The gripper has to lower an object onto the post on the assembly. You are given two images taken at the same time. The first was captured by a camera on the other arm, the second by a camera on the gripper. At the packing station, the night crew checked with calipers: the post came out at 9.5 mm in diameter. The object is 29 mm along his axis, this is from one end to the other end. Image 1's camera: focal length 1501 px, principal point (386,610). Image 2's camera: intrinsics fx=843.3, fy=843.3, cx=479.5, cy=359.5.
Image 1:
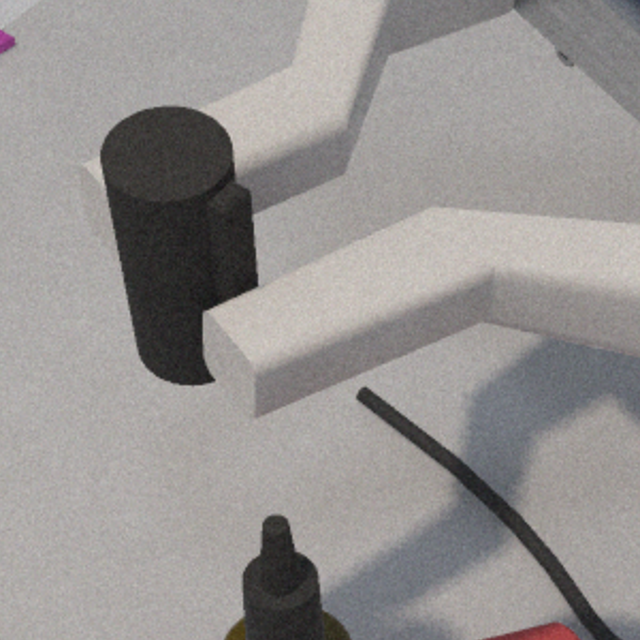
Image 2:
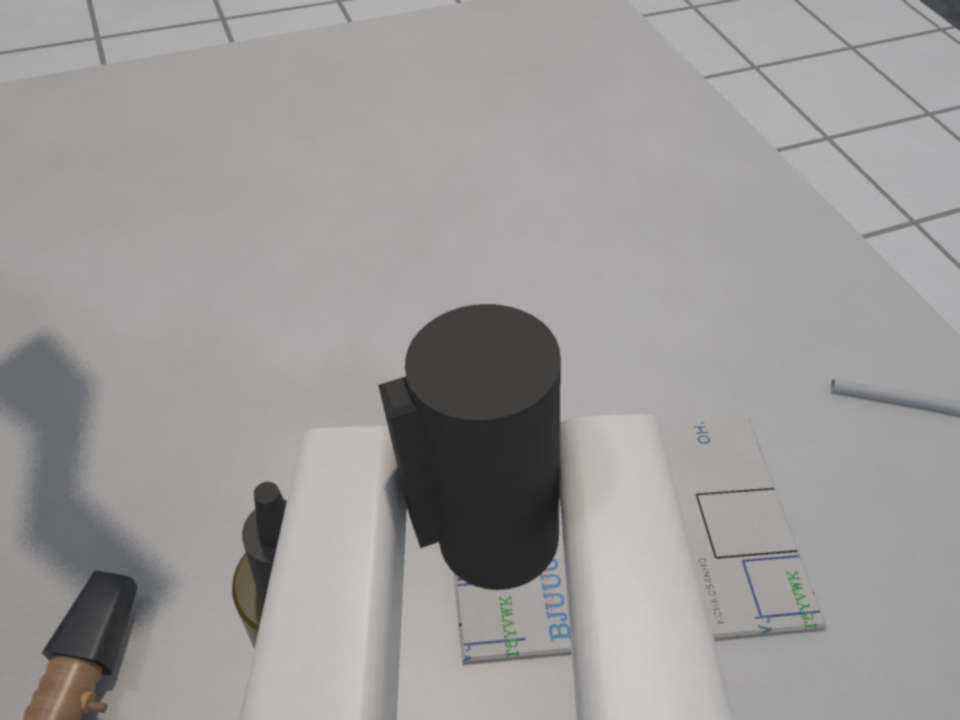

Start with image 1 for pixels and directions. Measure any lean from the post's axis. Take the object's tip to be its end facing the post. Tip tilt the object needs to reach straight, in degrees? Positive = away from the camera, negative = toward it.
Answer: -8°
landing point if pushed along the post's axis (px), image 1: (196,359)
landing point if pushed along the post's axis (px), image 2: (497,547)
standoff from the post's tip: 3 mm
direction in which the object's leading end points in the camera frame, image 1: [-0.02, 0.49, 0.87]
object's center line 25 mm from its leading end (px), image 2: (485,387)
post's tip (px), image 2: (266,492)
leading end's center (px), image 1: (194,342)
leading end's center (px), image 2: (498,536)
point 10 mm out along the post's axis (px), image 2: (252,444)
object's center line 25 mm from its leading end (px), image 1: (170,180)
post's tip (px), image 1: (275,524)
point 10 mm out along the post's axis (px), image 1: (270,460)
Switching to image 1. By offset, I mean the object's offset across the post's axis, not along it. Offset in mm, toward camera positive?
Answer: -26 mm
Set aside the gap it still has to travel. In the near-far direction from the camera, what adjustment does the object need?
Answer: Move it nearer the camera.
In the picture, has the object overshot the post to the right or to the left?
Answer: It has overshot to the left.
